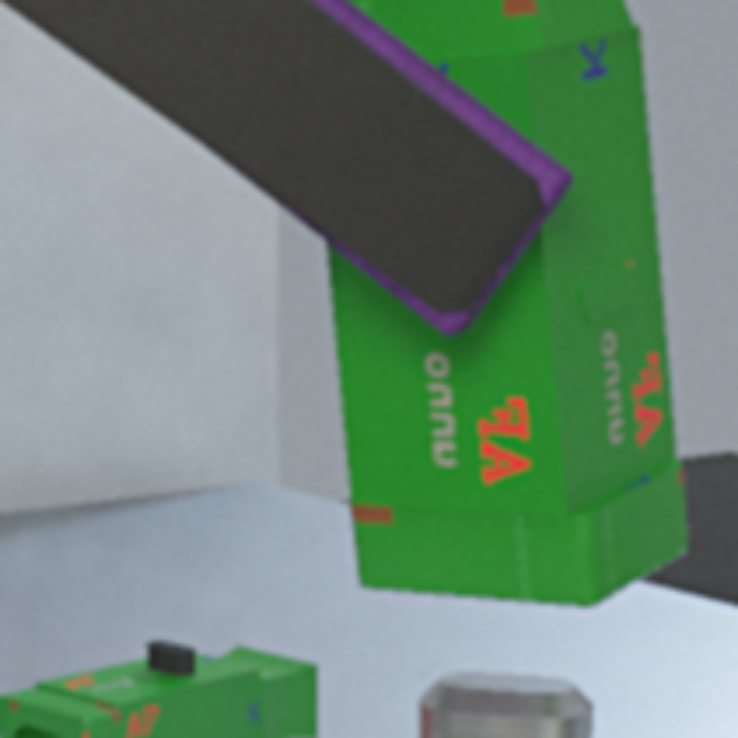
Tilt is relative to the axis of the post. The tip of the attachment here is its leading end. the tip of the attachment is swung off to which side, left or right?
right
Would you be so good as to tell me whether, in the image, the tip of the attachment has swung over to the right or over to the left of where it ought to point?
It has swung 6° over to the right.
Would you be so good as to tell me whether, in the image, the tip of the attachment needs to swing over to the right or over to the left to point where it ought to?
It needs to swing 6° over to the left.
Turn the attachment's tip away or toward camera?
toward
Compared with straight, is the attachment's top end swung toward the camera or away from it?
The top end is swung toward the camera.
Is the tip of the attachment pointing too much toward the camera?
No
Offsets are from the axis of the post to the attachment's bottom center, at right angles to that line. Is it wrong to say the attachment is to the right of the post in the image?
No
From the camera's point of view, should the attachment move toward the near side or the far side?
Toward the near side.
